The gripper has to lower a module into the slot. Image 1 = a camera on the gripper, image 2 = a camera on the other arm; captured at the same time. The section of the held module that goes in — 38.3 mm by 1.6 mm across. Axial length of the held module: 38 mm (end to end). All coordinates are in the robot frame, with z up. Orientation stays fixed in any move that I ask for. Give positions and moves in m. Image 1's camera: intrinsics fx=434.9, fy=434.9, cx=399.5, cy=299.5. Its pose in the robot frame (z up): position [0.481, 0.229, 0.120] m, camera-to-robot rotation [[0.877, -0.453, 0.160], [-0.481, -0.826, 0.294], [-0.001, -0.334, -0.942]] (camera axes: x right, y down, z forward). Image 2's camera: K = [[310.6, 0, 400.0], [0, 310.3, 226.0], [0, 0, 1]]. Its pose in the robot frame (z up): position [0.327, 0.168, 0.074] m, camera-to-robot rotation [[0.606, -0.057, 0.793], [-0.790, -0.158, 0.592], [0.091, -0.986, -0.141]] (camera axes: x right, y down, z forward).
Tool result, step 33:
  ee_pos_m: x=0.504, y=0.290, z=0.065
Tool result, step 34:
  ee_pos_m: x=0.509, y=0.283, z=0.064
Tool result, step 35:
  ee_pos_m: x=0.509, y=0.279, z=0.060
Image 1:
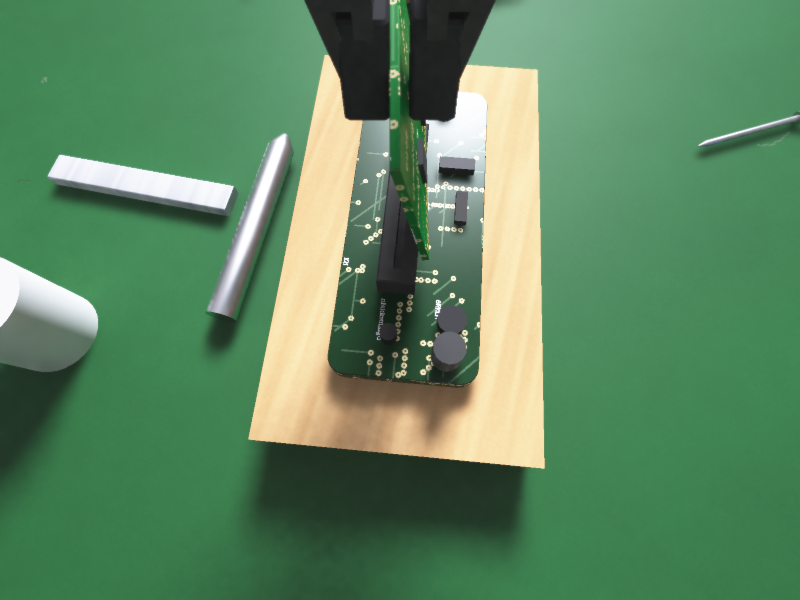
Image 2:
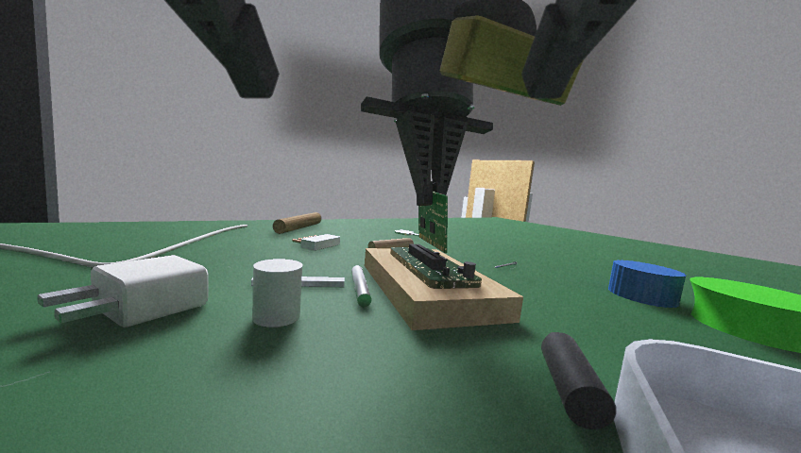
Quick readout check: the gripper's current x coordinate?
0.509

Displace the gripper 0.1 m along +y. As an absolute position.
x=0.509, y=0.379, z=0.060
